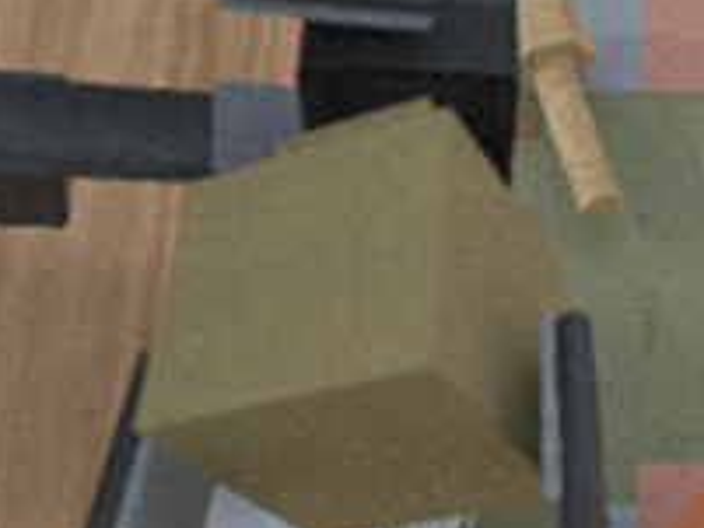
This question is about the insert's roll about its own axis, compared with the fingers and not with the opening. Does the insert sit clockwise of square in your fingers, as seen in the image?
No

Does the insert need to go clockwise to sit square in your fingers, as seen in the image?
Yes

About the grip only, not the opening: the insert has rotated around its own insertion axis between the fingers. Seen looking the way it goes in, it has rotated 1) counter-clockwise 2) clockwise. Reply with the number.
1

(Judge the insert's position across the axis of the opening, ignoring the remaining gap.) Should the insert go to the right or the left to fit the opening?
It should go to the right.

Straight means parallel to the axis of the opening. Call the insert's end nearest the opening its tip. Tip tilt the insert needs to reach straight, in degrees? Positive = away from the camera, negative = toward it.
-2°

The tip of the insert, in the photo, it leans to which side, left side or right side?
right

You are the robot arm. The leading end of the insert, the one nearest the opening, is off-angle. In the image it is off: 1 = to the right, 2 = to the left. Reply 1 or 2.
1

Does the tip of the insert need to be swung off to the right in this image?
No.

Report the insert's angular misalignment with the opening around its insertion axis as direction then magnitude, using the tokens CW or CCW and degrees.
CCW 28
